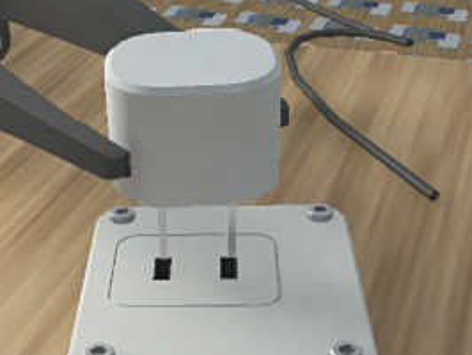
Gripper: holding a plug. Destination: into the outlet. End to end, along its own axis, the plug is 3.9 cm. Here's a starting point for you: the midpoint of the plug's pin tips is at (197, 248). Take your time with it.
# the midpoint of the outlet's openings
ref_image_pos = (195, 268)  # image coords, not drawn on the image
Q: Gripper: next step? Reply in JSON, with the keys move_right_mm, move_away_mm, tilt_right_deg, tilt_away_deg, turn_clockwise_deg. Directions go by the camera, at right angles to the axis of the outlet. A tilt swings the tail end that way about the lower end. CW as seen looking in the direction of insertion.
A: {"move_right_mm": -0.4, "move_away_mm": 0.3, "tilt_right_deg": 0, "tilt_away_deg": 3, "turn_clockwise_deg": 4}
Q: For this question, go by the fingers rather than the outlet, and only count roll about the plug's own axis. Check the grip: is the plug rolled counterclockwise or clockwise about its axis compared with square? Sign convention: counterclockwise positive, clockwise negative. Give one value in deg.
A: -32
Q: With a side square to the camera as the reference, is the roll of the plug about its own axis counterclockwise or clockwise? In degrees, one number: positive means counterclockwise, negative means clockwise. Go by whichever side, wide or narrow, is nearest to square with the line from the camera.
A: 2
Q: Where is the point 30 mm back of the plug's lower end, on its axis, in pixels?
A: (193, 106)
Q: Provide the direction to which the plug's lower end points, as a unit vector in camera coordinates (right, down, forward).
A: [0.02, 0.85, 0.53]
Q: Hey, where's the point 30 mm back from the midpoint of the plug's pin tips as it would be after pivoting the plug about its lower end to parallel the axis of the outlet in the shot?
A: (193, 102)
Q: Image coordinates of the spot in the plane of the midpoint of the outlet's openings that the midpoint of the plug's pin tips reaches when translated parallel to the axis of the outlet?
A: (197, 268)
